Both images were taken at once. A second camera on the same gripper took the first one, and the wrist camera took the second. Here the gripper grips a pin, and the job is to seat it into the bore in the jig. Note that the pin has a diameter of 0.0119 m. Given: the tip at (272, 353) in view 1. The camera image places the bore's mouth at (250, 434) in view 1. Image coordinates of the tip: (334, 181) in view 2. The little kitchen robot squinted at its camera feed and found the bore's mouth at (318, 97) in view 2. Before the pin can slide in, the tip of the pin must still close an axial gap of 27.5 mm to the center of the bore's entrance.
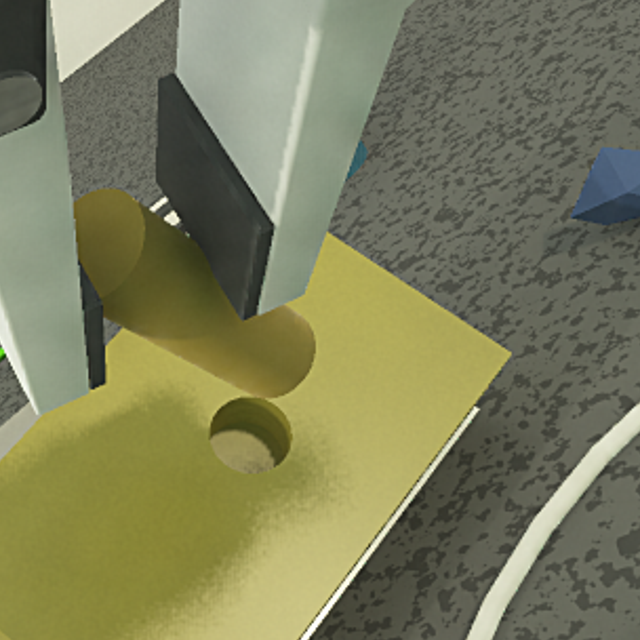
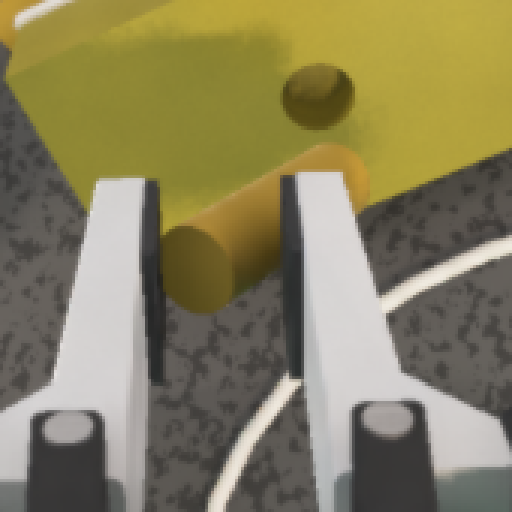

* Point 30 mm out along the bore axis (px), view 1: (273, 343)
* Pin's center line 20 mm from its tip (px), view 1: (190, 303)
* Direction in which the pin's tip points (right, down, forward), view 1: [0.55, 0.25, 0.79]
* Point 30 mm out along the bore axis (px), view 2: (335, 189)
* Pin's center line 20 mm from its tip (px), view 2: (266, 224)
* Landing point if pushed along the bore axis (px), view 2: (319, 98)
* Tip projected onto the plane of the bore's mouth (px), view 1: (251, 434)

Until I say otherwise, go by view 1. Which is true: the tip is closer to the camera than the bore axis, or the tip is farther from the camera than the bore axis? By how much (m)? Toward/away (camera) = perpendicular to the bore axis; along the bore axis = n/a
0.000 m

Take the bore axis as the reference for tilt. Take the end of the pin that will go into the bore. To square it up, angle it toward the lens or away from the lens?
Toward the lens

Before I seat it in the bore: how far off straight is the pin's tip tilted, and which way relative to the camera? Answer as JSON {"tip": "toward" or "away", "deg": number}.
{"tip": "away", "deg": 16}
